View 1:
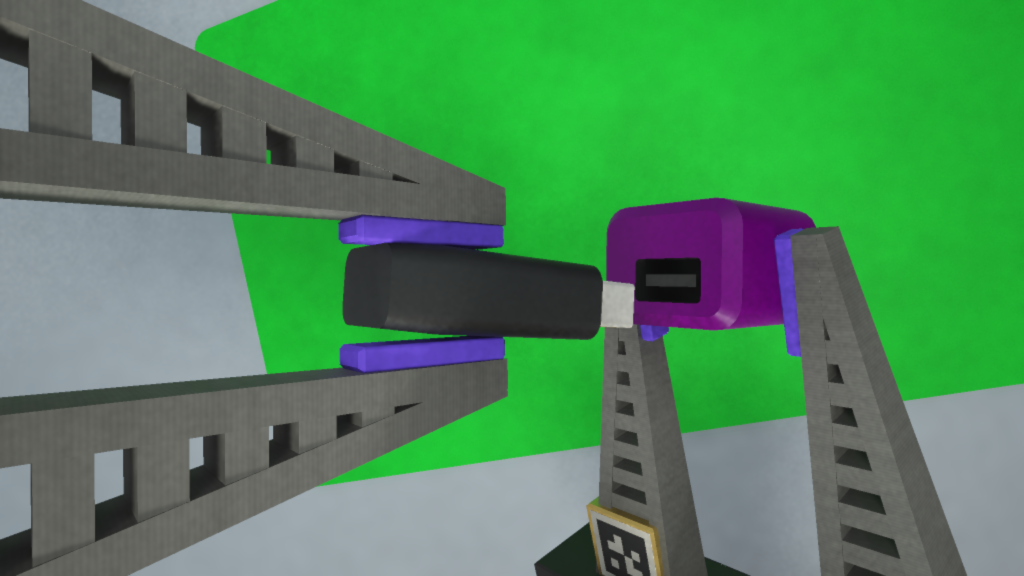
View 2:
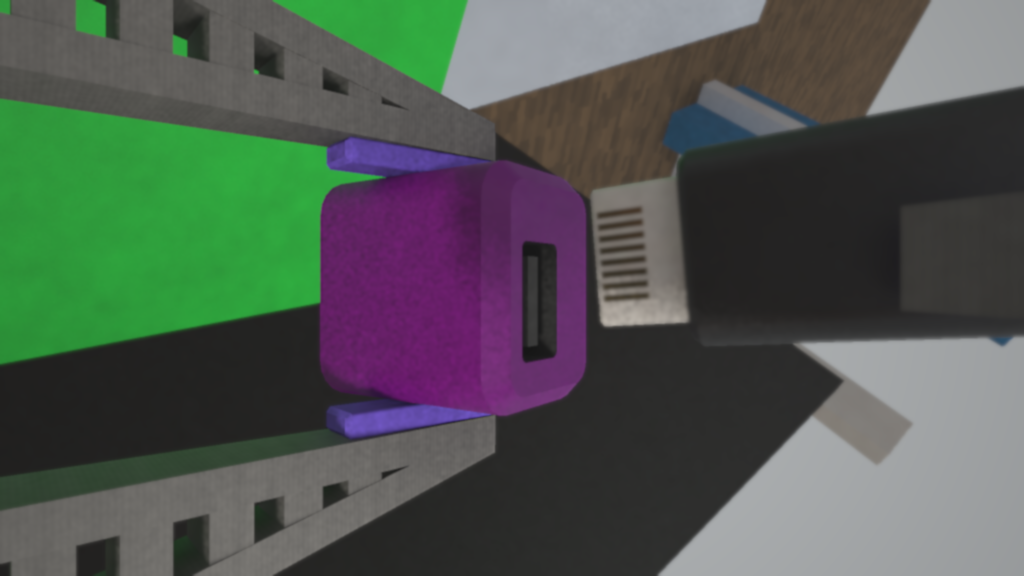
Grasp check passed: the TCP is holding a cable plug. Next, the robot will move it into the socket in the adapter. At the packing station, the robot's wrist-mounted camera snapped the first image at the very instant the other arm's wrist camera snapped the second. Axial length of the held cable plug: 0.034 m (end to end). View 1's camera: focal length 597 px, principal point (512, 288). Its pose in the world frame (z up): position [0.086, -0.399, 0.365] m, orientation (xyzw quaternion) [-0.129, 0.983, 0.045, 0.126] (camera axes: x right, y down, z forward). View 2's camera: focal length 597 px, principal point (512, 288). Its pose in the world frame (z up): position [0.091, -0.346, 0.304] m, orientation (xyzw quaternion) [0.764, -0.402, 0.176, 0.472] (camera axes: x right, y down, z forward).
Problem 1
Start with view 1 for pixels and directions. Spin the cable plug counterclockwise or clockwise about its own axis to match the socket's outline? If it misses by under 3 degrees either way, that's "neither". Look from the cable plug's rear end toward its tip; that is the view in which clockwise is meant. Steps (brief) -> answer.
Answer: Across its tip, its midline runs from (605, 326) to (607, 284)
Matched to the socket, that would run from (604, 326) to (607, 284)
So it's rolled about 2° counterclockwise
Answer: neither

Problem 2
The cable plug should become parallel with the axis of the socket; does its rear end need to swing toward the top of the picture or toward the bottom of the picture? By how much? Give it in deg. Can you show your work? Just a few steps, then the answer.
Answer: Tip at (606, 305)
30 mm back along its center line: (401, 288)
If it were straight, that would be at (411, 312)
The difference has a component of 23.6 px toward the top of the picture
At about 9.54 px/mm, that's 23.6 / 9.54 = 2.5 mm
Its rear end leans asin(2.5 / 30) = 5° that way, so its tip points toward the bottom of the picture
Answer: Down, 5 degrees

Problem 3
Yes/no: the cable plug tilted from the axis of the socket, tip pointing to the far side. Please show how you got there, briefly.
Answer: If it were straight, the cable plug would be seen about 42° from end-on
It's seen about 46° from end-on
Its rear end leans 46 - 42 = 4° to the far side, so its tip points to the near side
Answer: No

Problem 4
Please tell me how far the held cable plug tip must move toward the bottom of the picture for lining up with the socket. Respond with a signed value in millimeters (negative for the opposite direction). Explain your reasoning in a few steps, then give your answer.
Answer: Tip at (606, 305), socket at (666, 280)
Gap along the axis ≈ 8.4 mm
Pushed straight in, it lands at (645, 304)
Its miss has a component of 23.6 px toward the bottom of the picture
Scale that way ≈ 7.05 px/mm
Offset = 23.6 / 7.05 = 3.3 mm
Answer: -3.3

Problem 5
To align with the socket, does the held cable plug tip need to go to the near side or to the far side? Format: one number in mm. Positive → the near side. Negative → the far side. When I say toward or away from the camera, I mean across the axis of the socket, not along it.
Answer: +3.7

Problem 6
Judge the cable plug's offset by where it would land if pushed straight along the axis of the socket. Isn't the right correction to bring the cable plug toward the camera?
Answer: Yes
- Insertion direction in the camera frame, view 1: [0.77, 0.00, 0.64]
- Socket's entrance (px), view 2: (540, 301)
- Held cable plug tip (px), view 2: (607, 258)
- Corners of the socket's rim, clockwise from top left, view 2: (521, 240), (556, 244), (556, 357), (521, 363)
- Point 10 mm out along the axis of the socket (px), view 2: (642, 302)
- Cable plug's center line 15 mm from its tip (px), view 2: (817, 236)
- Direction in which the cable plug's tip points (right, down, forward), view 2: [-0.87, 0.08, 0.49]
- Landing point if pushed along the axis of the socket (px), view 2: (519, 261)

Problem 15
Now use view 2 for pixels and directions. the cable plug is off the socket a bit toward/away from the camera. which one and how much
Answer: toward, 3.4 mm

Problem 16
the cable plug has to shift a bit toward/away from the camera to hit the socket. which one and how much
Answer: away, 3.4 mm

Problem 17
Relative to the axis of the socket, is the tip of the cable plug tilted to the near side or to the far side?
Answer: Near side
